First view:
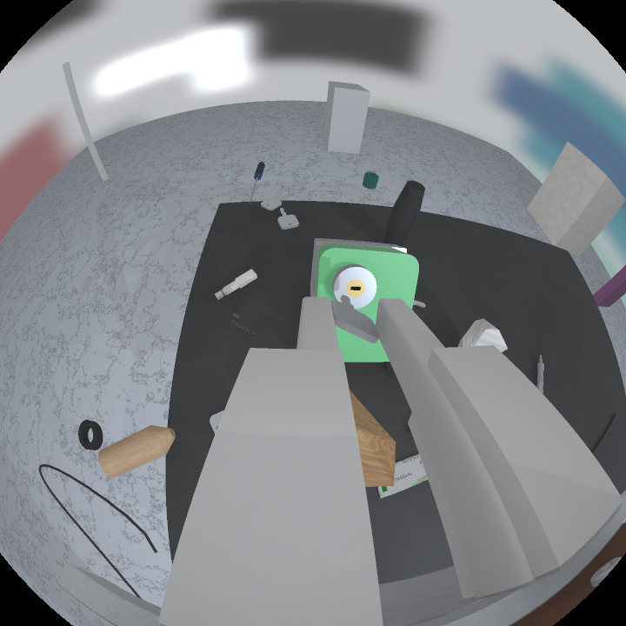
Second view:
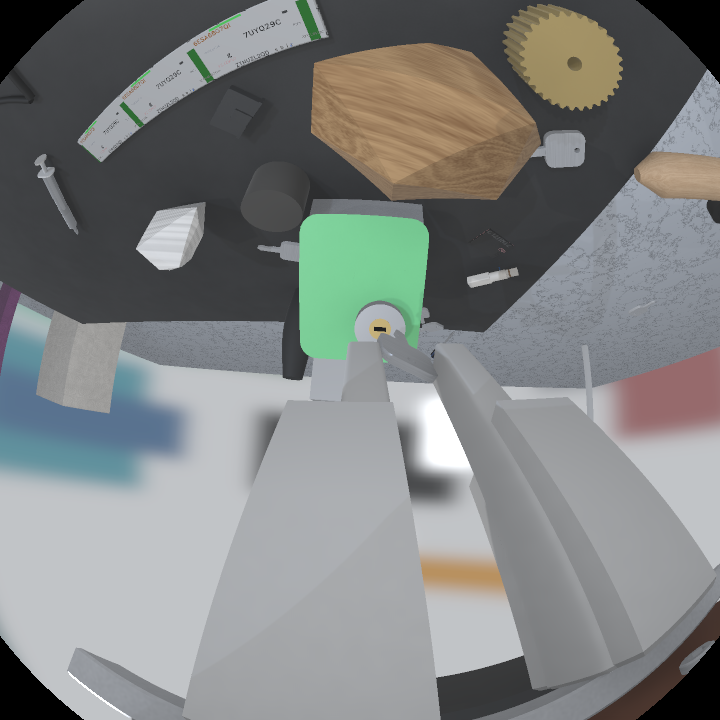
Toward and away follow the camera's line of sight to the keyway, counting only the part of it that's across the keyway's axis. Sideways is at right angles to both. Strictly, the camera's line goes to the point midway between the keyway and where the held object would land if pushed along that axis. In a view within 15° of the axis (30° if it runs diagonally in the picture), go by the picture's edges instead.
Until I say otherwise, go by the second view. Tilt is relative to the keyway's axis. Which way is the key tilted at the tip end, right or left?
Left
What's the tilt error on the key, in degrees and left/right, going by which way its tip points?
2° left
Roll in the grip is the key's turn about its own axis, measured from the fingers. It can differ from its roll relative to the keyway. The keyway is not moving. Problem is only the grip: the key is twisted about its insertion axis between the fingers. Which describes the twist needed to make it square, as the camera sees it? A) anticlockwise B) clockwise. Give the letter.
A
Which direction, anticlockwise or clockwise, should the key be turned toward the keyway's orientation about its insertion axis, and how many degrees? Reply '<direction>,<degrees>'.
anticlockwise,24
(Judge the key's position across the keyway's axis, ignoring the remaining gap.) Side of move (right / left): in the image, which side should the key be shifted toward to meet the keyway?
Left
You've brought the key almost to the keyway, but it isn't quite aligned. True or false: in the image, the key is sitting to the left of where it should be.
False
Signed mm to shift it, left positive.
9.0 mm
